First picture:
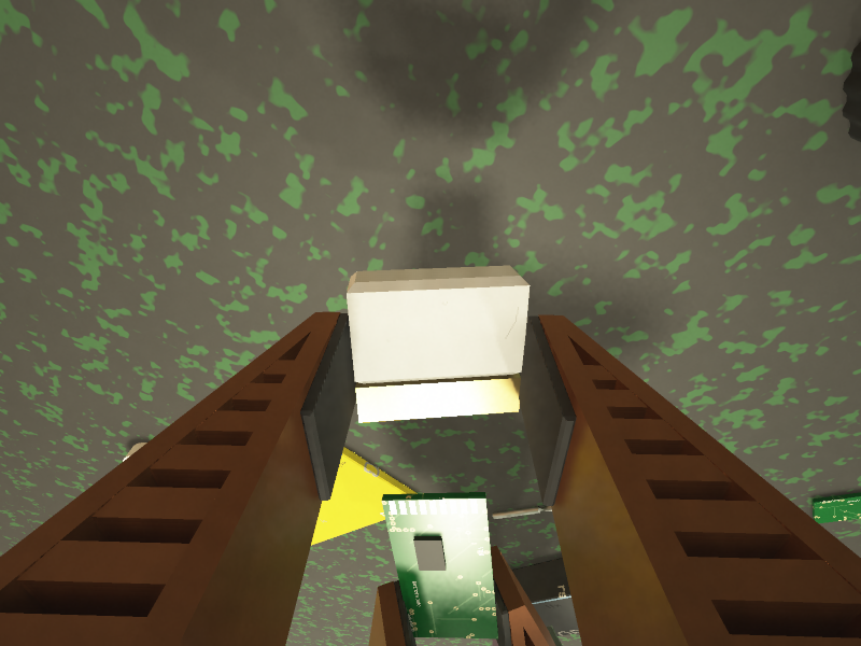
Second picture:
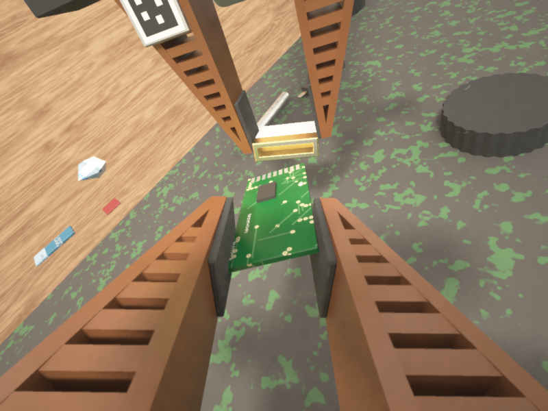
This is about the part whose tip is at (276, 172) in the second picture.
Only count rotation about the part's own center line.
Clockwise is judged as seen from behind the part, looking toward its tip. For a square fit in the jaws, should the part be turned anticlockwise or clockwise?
clockwise

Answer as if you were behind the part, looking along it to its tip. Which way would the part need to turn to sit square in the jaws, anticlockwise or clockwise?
clockwise

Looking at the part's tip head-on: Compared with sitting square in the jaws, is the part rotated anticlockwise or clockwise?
clockwise
